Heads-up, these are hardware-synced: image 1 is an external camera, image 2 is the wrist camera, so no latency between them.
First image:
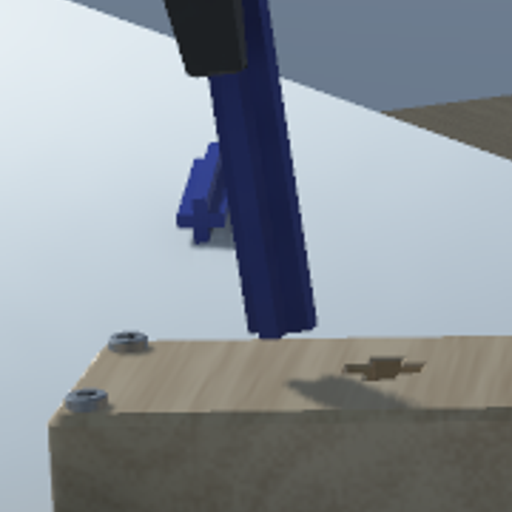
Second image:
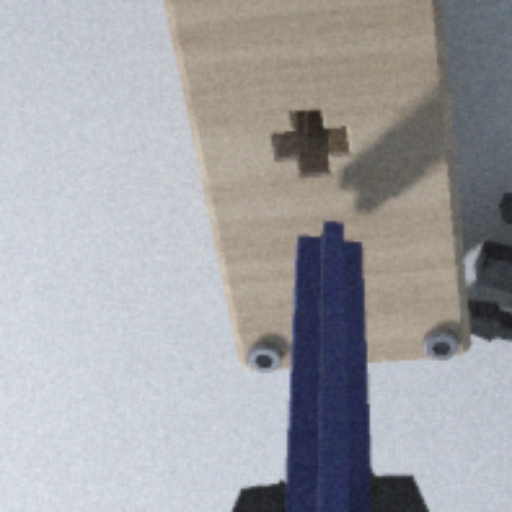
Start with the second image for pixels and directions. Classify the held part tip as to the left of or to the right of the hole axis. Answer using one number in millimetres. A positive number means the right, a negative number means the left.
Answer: 4.1
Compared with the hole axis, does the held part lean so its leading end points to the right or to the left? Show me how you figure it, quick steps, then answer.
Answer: Leading end at (329, 245)
30 mm back along its center line: (328, 397)
If it were straight, that would be at (321, 381)
The difference has a component of 9.0 px to the right
At about 7.4 px/mm, that's 9.0 / 7.4 = 1.2 mm
Its back end leans asin(1.2 / 30) = 2° that way, so its leading end points to the left
Final answer: left
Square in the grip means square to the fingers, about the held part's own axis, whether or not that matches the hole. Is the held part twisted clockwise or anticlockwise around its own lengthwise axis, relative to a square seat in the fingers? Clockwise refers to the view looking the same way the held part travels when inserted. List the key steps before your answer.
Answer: Across its leading end, its midline runs from (297, 242) to (360, 249)
Square in the fingers, that would run from (297, 248) to (361, 242)
So it's rolled about 16° clockwise
Final answer: clockwise
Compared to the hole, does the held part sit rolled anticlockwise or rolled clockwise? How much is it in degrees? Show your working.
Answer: Across its leading end, its midline runs from (297, 242) to (360, 249)
Matched to the hole, that would run from (297, 248) to (361, 242)
So it's rolled about 16° clockwise
Final answer: clockwise, 16°
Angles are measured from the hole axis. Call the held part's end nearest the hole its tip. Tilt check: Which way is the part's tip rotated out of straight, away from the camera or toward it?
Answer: The tip is rotated 6° toward the camera.
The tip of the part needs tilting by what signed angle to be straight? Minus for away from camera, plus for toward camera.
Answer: -6°
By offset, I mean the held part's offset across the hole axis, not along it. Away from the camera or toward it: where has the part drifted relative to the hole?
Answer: Away from it
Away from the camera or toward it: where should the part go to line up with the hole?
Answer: Toward it
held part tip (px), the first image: (283, 329)
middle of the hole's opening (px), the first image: (383, 368)
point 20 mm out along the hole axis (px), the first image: (379, 245)
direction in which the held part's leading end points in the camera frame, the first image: [0.11, 0.97, 0.21]
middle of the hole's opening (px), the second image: (311, 143)
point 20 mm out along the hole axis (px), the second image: (304, 214)
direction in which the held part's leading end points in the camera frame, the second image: [0.00, -0.49, 0.87]
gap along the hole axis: 7.0 mm
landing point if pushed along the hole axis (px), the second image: (330, 221)
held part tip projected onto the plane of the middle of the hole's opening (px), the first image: (285, 372)
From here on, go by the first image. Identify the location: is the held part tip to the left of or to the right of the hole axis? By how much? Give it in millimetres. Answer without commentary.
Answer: left, 15.4 mm
